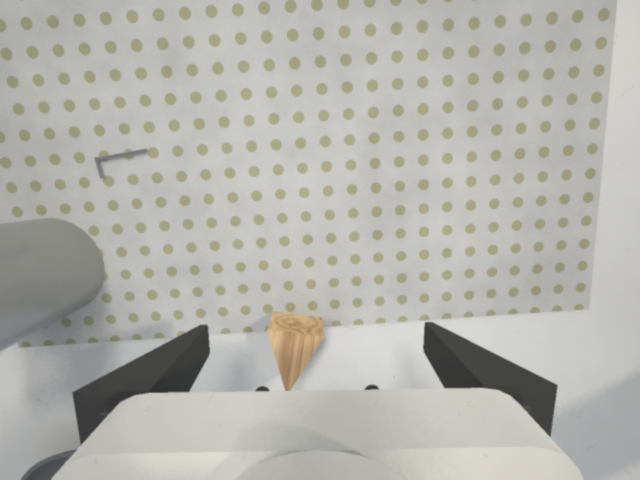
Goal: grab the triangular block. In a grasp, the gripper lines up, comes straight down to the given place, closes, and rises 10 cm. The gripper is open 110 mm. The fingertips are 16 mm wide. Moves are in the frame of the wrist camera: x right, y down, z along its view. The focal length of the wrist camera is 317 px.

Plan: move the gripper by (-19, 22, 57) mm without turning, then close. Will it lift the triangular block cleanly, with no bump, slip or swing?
Yes
